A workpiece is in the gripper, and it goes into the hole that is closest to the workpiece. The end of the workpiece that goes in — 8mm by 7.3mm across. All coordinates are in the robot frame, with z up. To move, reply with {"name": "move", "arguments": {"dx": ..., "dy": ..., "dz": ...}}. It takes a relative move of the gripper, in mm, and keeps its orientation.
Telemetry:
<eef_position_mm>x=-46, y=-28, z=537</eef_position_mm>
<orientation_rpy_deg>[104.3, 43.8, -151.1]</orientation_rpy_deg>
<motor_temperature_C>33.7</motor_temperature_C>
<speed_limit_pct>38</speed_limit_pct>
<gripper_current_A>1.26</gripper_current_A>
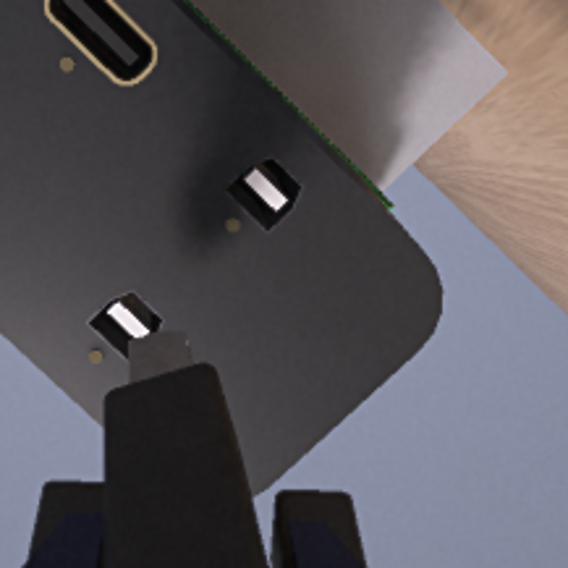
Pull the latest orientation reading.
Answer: [104.3, 43.8, -151.1]
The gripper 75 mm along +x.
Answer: {"name": "move", "arguments": {"dx": 75, "dy": 0, "dz": 0}}
